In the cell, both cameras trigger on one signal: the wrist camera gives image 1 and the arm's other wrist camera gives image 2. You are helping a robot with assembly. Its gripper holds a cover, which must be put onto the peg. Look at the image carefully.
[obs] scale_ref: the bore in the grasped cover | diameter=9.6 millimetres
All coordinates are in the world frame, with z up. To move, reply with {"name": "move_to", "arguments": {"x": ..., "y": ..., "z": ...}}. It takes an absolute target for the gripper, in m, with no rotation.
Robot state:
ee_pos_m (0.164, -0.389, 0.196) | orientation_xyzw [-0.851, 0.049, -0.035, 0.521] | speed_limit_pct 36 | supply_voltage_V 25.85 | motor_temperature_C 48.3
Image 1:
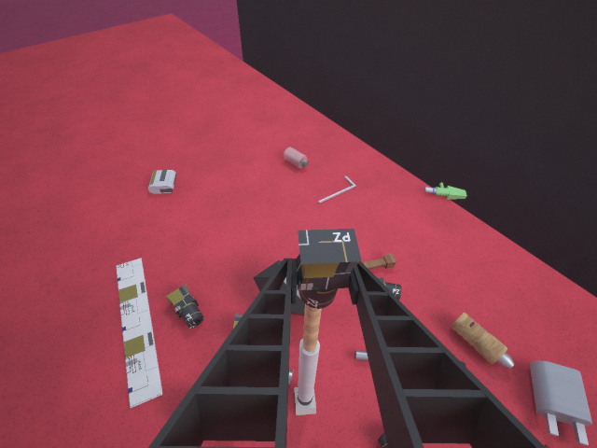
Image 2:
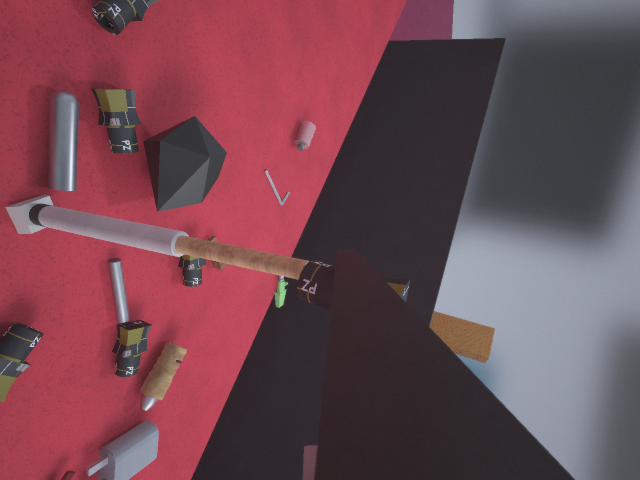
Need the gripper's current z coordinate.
0.196
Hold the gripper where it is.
{"name": "move_to", "arguments": {"x": 0.164, "y": -0.389, "z": 0.196}}
